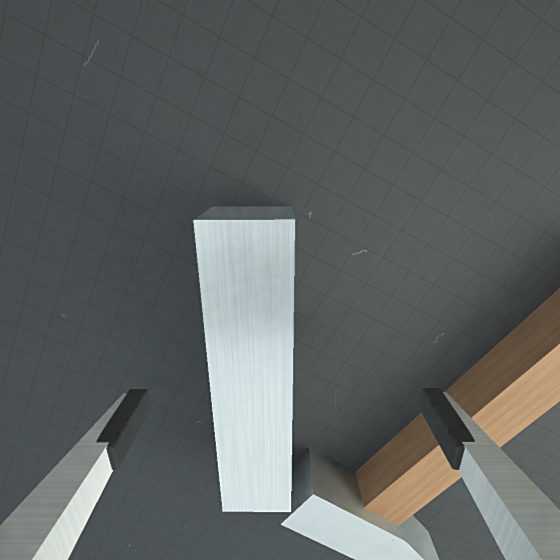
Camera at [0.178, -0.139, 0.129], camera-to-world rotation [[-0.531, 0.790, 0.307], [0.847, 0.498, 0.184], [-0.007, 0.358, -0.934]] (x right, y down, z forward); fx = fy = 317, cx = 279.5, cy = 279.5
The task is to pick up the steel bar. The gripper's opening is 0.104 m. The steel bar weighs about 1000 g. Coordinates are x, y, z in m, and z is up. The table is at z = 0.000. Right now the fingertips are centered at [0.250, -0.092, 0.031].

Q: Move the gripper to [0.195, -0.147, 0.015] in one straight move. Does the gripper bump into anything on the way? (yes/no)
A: no
